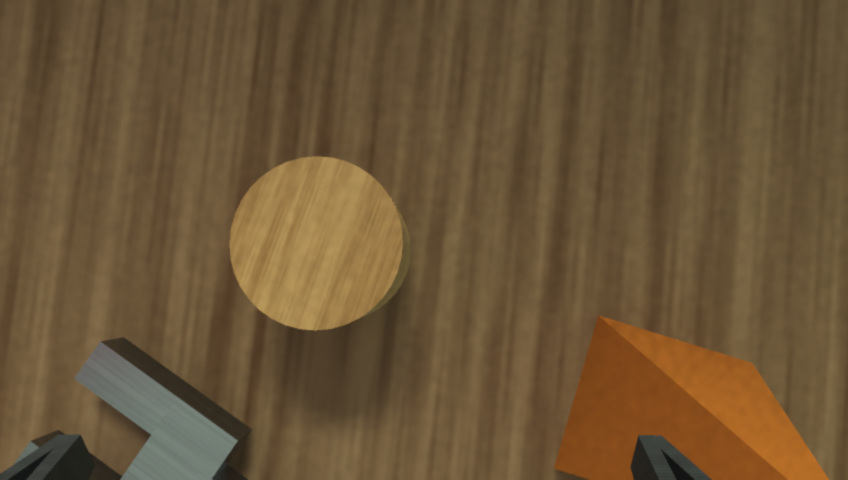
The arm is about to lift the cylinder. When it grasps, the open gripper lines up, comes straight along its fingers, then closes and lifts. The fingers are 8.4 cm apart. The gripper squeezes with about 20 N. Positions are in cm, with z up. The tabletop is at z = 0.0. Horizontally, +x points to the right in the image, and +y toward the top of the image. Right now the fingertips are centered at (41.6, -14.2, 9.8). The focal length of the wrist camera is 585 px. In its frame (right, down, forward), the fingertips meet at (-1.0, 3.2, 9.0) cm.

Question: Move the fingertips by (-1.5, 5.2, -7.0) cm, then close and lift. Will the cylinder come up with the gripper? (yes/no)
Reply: yes

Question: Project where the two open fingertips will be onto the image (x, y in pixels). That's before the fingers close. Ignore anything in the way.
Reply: (191, 188) and (491, 185)
